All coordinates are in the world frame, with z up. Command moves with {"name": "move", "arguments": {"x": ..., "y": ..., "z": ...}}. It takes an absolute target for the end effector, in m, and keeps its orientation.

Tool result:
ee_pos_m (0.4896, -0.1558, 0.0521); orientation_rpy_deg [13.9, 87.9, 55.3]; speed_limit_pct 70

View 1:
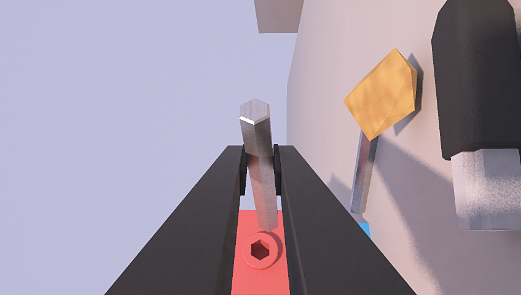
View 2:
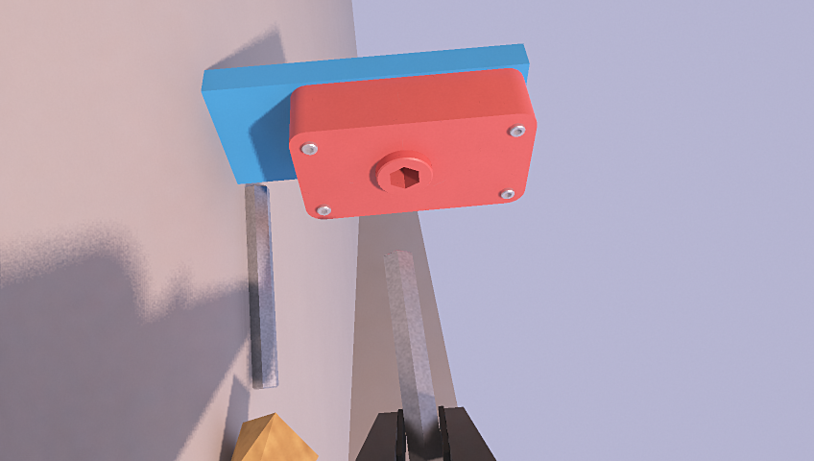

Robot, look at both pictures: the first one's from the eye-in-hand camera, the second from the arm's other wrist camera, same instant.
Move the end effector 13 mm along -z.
{"name": "move", "arguments": {"x": 0.4896, "y": -0.1558, "z": 0.0391}}
